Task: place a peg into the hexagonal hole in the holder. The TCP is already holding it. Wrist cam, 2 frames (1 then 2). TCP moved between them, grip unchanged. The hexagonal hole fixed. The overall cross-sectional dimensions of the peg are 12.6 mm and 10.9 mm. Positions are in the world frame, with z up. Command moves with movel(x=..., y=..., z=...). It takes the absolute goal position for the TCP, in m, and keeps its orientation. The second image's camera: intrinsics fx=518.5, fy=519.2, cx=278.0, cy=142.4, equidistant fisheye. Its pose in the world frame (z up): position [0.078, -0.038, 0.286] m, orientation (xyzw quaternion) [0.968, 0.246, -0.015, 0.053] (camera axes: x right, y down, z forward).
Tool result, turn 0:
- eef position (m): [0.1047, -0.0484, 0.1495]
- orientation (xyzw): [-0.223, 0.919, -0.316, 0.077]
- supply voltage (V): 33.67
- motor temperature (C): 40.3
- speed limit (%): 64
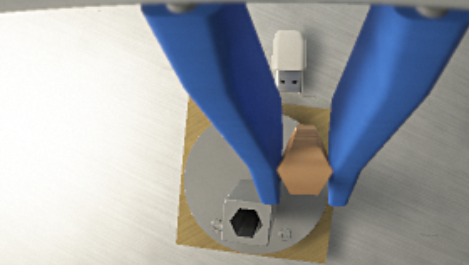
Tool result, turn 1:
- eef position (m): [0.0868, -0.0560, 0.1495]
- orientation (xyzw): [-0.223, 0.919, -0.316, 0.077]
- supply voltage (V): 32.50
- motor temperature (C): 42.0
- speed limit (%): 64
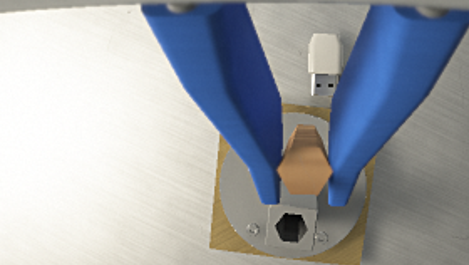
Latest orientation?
[-0.223, 0.919, -0.316, 0.077]

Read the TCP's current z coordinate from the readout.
0.1495 m
